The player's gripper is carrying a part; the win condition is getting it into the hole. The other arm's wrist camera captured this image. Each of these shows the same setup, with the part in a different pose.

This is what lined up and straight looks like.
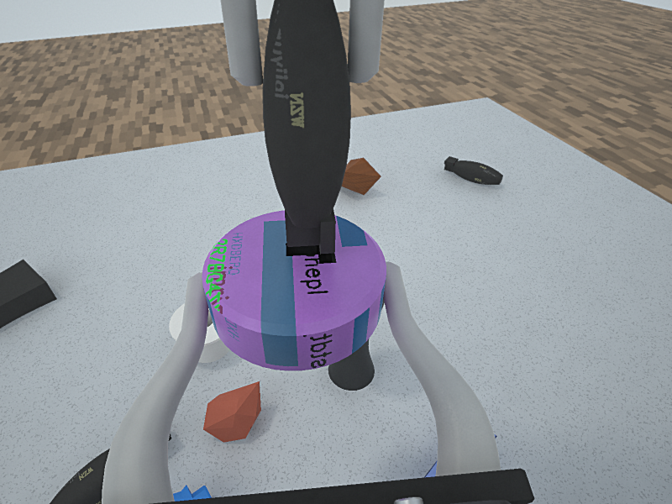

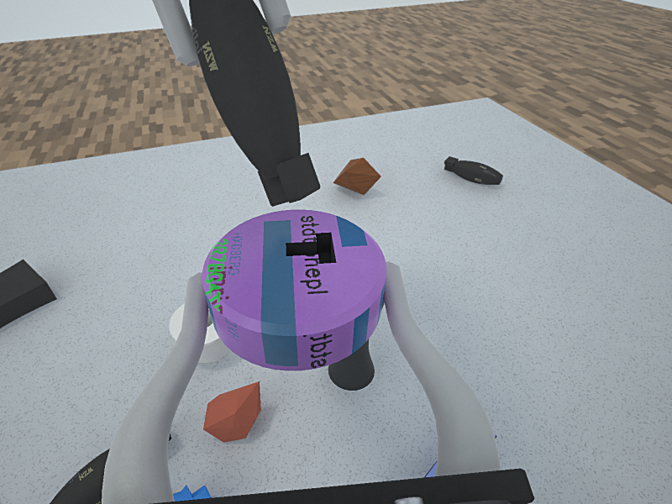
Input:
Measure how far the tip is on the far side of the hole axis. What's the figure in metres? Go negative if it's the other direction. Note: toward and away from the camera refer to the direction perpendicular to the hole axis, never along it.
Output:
0.0104

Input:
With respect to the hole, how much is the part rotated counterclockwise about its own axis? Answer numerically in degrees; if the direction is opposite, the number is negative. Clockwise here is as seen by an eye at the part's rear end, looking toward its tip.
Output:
-27

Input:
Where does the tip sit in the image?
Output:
[293, 199]

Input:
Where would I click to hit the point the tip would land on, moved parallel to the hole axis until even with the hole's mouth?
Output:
[294, 226]

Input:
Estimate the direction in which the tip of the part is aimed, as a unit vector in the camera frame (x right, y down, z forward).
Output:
[0.33, 0.91, 0.24]

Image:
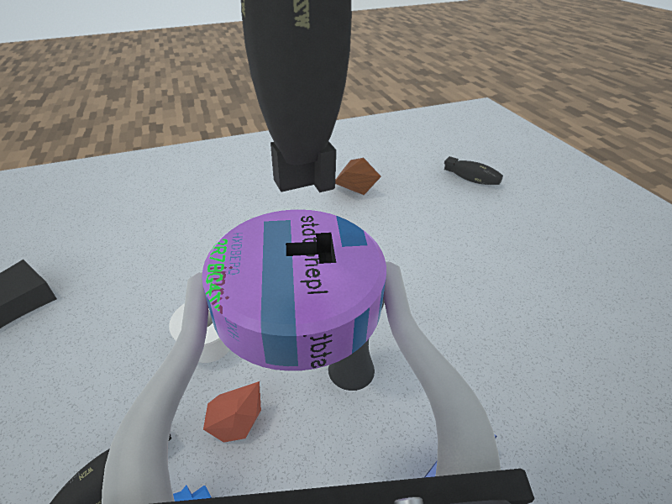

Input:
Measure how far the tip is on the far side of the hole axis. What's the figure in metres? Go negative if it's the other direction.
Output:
-0.0003

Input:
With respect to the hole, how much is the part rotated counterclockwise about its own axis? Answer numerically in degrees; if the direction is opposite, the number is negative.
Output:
18

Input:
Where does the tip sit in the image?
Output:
[301, 181]

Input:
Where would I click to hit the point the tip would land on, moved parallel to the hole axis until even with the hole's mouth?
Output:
[303, 249]

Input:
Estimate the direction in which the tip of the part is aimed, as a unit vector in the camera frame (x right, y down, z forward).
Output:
[-0.01, 0.73, 0.68]

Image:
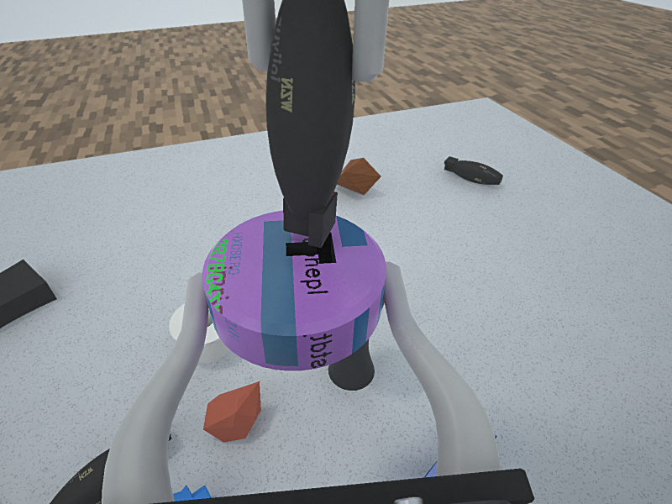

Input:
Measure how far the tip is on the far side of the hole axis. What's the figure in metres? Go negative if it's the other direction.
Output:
0.0043

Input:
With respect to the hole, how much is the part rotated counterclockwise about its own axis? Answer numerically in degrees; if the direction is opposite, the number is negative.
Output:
-23

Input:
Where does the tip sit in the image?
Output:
[307, 231]

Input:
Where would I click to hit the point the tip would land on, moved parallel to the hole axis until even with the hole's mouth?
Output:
[307, 238]

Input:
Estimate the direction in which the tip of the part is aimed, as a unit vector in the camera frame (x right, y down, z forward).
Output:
[-0.05, 0.79, 0.61]

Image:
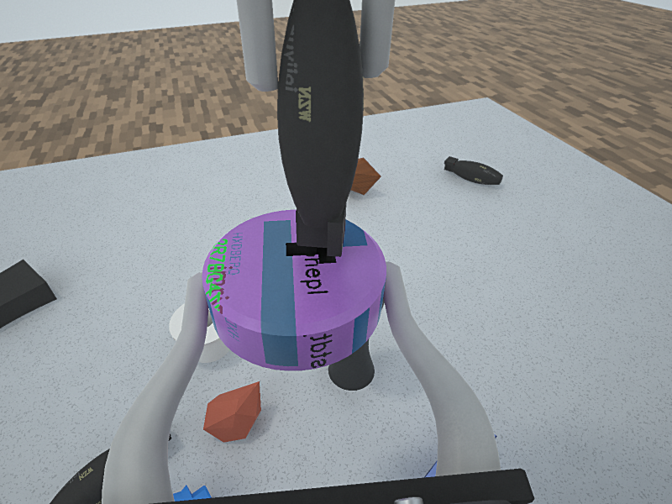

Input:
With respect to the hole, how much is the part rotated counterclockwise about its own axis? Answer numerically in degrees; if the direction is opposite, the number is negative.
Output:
-12

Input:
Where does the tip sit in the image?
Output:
[320, 242]

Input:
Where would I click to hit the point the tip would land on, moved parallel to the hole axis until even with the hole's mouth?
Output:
[320, 248]

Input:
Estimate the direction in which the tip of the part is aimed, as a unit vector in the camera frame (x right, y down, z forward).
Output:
[-0.01, 0.81, 0.59]

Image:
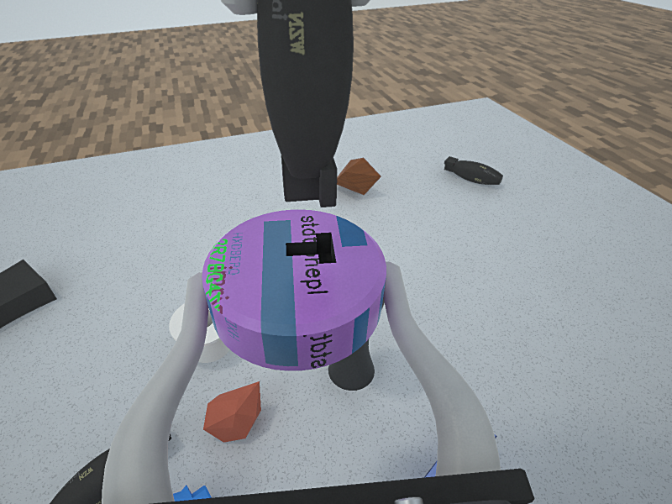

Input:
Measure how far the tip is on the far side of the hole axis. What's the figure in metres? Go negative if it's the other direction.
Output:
0.0022

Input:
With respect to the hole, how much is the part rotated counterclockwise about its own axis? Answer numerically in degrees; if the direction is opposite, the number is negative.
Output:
3

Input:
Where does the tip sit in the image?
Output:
[308, 195]

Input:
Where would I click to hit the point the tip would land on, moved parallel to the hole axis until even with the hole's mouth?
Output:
[309, 243]

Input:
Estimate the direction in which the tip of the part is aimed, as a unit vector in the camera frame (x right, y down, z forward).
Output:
[0.00, 0.76, 0.65]

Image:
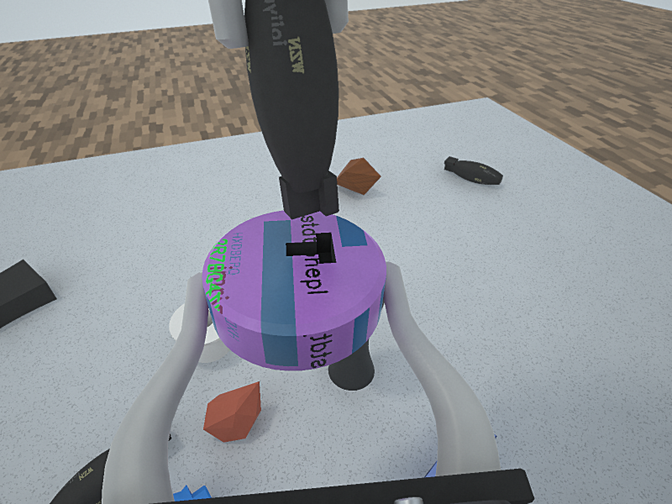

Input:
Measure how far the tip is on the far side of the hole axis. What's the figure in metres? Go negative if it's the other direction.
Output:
0.0056

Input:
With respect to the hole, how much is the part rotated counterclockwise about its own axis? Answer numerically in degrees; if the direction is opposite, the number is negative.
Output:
21

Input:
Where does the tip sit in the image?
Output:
[308, 210]

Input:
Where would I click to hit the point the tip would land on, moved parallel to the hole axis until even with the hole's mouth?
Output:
[309, 236]

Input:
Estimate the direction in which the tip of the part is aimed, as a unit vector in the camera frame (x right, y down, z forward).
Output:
[0.09, 0.84, 0.54]

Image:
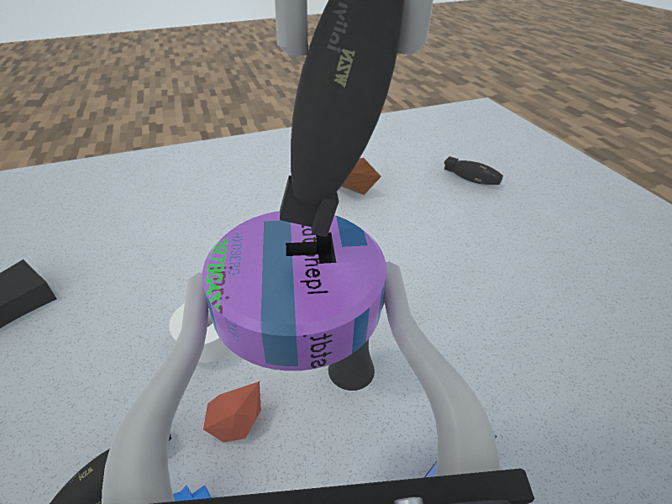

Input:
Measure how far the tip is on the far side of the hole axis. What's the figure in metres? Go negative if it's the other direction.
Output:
0.0005

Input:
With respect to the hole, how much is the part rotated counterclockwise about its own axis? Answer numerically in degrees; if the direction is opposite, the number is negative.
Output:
-2

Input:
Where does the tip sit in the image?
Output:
[302, 220]

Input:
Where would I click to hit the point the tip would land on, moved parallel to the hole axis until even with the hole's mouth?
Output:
[303, 247]

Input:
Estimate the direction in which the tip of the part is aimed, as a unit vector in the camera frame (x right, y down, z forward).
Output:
[-0.28, 0.82, 0.51]
